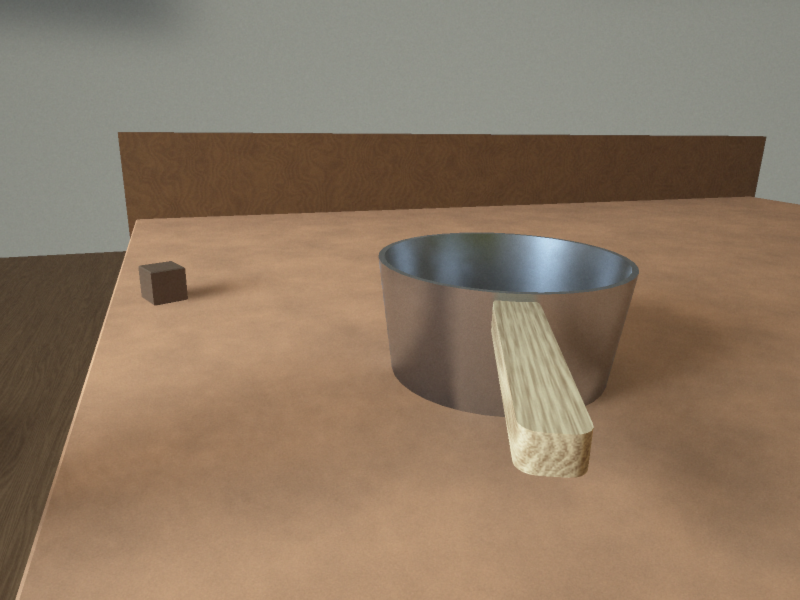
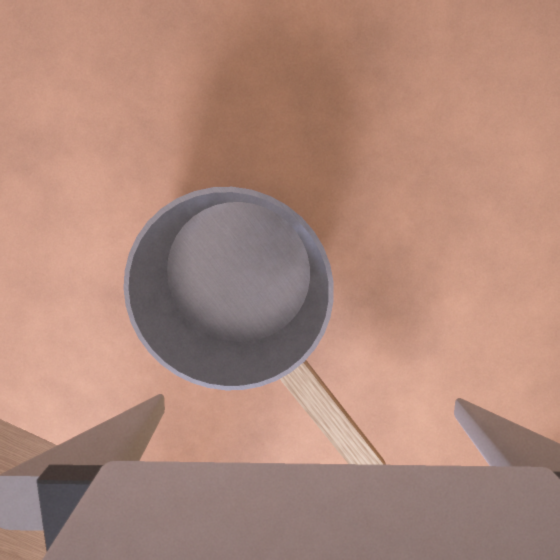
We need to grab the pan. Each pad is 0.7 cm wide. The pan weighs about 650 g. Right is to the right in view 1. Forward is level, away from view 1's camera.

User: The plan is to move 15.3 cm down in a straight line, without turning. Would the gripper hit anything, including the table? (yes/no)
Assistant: no
